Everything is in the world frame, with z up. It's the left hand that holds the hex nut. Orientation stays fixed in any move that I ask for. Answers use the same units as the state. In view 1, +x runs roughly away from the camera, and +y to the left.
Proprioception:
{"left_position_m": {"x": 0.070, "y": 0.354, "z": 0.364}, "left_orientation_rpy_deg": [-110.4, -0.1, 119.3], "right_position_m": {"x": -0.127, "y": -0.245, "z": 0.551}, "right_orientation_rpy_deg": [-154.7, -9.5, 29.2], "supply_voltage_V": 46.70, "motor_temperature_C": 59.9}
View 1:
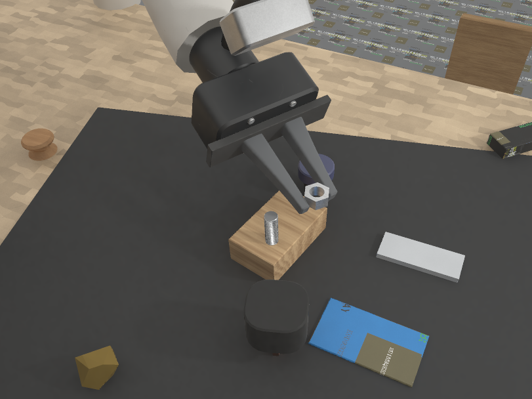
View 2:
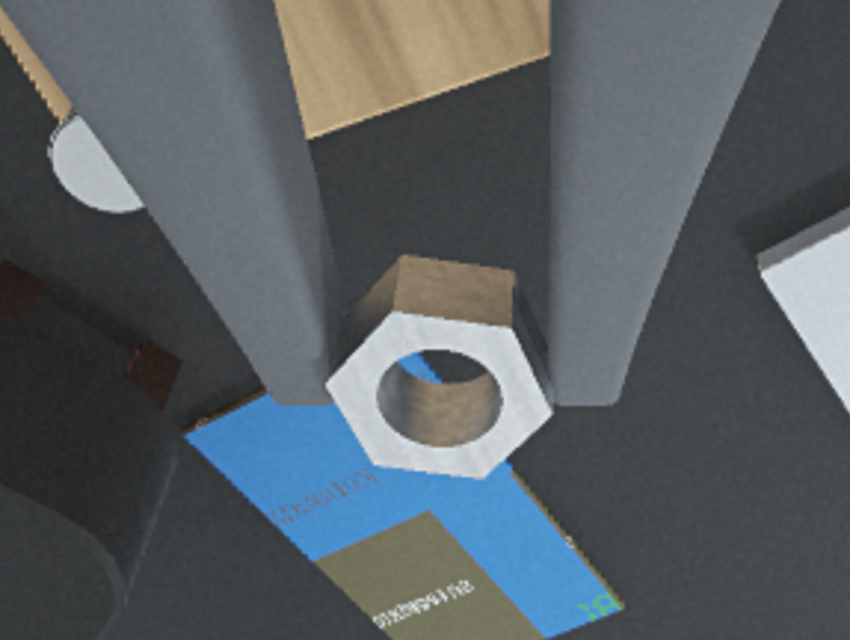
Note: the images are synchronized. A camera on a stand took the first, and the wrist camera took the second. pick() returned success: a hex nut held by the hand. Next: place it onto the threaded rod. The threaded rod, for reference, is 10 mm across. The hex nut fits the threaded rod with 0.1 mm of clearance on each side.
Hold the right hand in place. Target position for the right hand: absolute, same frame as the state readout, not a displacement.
{"x": -0.127, "y": -0.245, "z": 0.551}
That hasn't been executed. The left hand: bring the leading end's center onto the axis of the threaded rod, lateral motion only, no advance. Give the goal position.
{"x": 0.066, "y": 0.385, "z": 0.364}
